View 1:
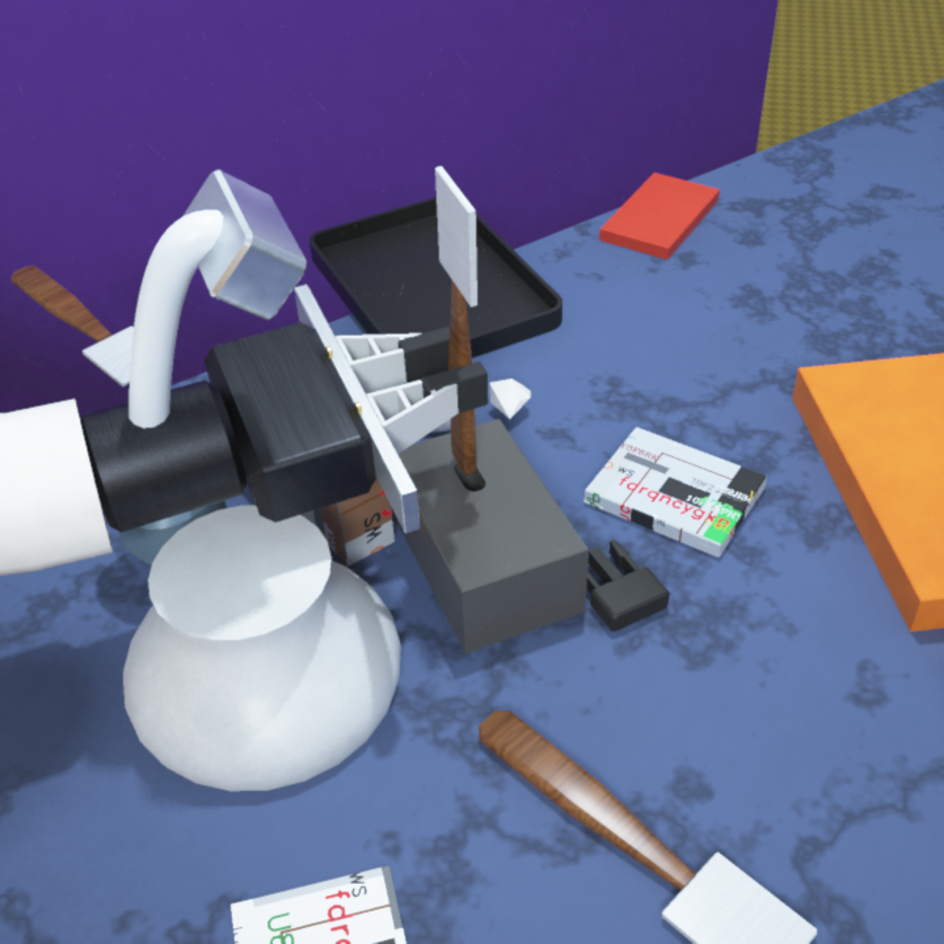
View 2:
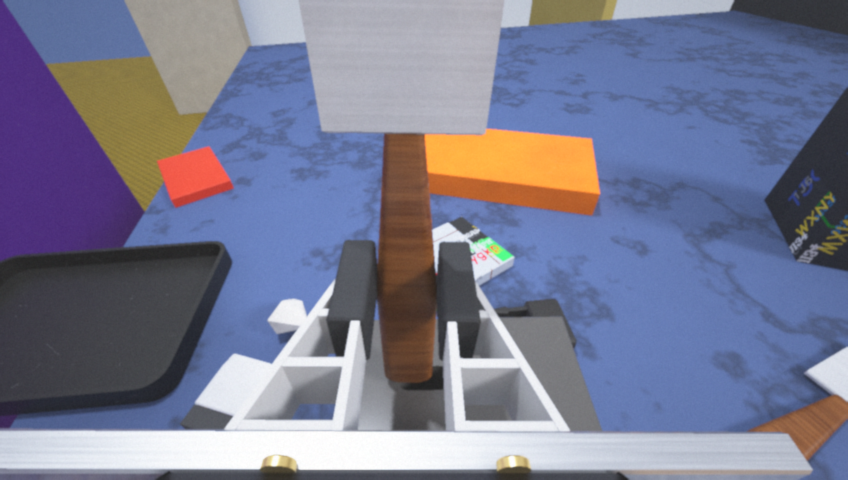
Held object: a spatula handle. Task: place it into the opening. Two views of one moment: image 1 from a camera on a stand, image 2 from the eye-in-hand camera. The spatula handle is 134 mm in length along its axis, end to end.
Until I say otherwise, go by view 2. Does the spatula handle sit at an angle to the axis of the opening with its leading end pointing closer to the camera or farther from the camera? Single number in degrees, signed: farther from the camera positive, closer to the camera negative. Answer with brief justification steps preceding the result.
Leading end at [408, 377]
50 mm back along its center line: [406, 286]
If it were straight, that would be at [398, 285]
The difference has a component of 1.2 px closer to the camera
At about 2.82 px/mm, that's 1.2 / 2.82 = 0.4 mm
Its rear end leans asin(0.4 / 50) = 0° that way
Answer: 0
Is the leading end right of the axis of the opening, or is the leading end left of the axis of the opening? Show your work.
Leading end at [408, 377], opening at [424, 377]
Gap along the axis ≈ 0.6 mm
Pushed straight in, it lands at [408, 378]
Its miss has a component of 15.7 px left
Scale that way ≈ 2.77 px/mm
Offset = 15.7 / 2.77 = 5.7 mm
Answer: left
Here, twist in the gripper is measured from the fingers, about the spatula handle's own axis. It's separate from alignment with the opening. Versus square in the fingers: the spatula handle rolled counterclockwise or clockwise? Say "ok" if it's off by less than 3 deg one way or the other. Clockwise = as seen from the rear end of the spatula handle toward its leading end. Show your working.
Across its leading end, its midline runs from [394, 377] to [422, 377]
Square in the fingers, that would run from [394, 377] to [422, 377]
So it's rolled about 0°
Answer: ok
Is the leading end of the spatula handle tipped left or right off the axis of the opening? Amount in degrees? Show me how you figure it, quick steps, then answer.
Leading end at [408, 377]
50 mm back along its center line: [406, 286]
If it were straight, that would be at [398, 285]
The difference has a component of 7.9 px right
At about 3.73 px/mm, that's 7.9 / 3.73 = 2.1 mm
Its rear end leans asin(2.1 / 50) = 2° that way, so its leading end points left
Answer: left, 2 deg
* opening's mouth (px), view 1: [469, 475]
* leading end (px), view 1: [464, 466]
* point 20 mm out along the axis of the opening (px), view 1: [468, 439]
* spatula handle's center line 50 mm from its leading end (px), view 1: [461, 375]
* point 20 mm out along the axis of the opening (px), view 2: [422, 347]
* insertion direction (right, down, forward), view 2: [0.02, 0.75, 0.66]
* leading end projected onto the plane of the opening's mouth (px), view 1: [464, 467]
